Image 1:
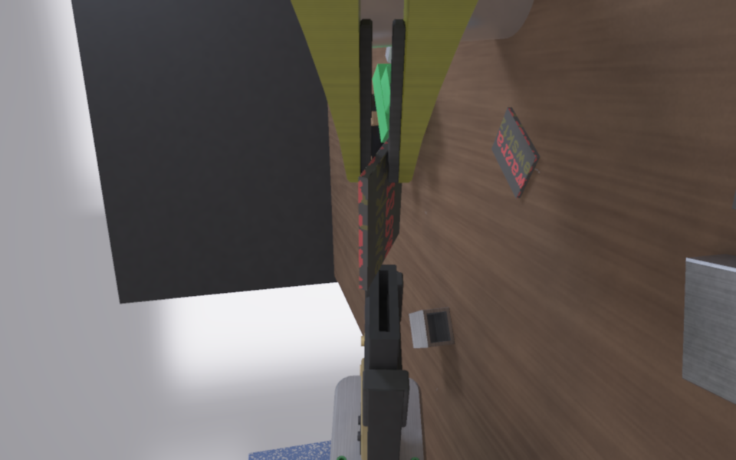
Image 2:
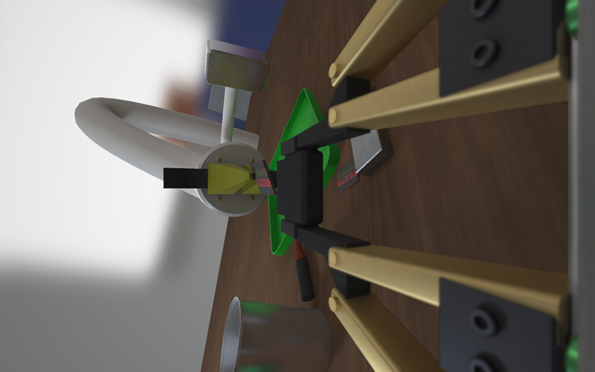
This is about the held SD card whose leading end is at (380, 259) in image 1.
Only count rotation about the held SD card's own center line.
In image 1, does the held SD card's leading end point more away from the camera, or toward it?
away

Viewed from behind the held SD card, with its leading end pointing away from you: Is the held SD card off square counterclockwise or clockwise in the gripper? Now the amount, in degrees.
clockwise, 20.7°

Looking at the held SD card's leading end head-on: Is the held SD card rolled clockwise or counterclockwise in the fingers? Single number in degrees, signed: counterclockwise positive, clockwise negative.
20.7

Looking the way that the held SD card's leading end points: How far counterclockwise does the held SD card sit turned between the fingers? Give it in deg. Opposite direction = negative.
-20.7
